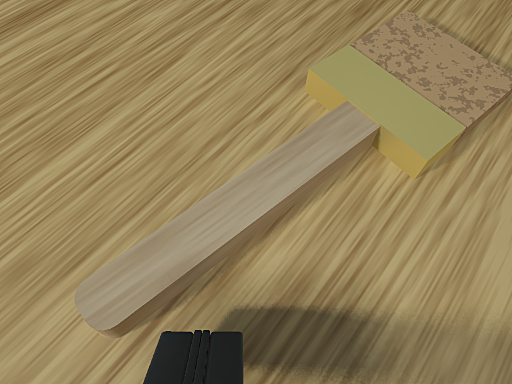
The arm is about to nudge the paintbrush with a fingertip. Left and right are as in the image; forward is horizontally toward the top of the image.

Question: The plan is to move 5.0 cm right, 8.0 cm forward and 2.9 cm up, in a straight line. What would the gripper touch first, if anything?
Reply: Nothing
